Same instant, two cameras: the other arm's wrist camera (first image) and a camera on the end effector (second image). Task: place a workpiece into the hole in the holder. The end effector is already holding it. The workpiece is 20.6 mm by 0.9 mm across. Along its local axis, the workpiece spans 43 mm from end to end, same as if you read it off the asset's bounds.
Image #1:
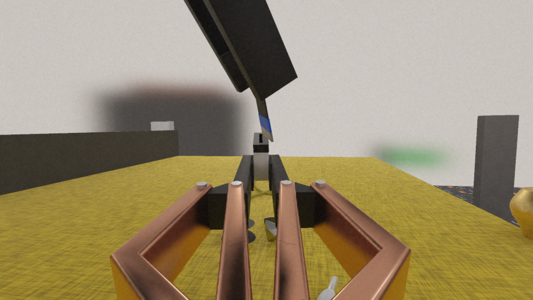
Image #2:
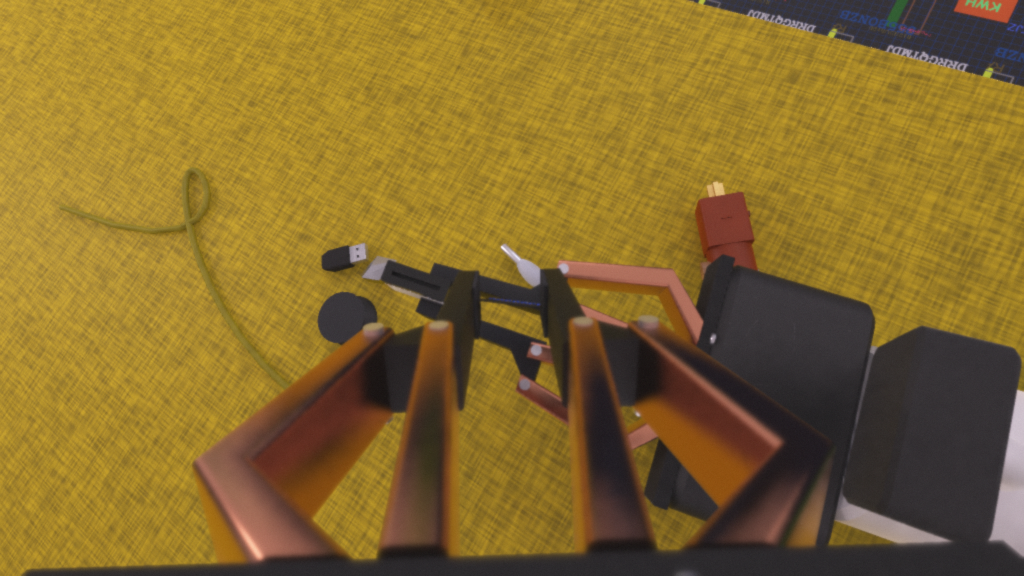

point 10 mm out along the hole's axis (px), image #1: (260, 122)
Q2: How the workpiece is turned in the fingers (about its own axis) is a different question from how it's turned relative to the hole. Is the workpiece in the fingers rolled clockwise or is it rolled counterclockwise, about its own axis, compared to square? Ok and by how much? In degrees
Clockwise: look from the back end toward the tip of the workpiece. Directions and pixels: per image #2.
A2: 8.7° clockwise
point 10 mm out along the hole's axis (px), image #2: (410, 275)
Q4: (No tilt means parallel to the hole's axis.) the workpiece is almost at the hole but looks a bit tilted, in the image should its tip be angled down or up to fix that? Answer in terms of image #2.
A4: its tip should be angled down.
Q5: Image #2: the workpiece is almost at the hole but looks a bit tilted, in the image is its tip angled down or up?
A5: its tip is angled up.
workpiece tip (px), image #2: (518, 302)
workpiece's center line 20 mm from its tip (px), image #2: (513, 303)
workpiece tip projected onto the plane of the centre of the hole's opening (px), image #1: (267, 163)
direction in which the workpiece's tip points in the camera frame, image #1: [0.19, 0.94, 0.29]
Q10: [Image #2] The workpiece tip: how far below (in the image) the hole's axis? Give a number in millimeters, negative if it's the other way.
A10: +11.9
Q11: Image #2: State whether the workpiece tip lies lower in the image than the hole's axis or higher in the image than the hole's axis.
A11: lower
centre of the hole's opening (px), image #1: (260, 138)
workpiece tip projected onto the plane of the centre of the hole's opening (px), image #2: (518, 307)
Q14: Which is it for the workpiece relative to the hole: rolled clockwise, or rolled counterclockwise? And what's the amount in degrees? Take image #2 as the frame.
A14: 11.3° counterclockwise
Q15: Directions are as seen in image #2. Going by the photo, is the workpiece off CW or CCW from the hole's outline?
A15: It's off 11.3° CCW.
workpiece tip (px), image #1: (267, 137)
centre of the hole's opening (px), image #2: (415, 280)
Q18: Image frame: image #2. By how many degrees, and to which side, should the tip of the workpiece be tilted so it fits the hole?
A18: 4.1° to the left
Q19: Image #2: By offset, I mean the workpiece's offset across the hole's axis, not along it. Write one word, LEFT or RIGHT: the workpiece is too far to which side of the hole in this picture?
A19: RIGHT
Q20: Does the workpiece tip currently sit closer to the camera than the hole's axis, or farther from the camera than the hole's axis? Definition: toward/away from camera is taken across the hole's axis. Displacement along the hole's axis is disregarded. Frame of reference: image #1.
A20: closer
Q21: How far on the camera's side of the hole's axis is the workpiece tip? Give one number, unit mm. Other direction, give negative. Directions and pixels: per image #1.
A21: +45.2
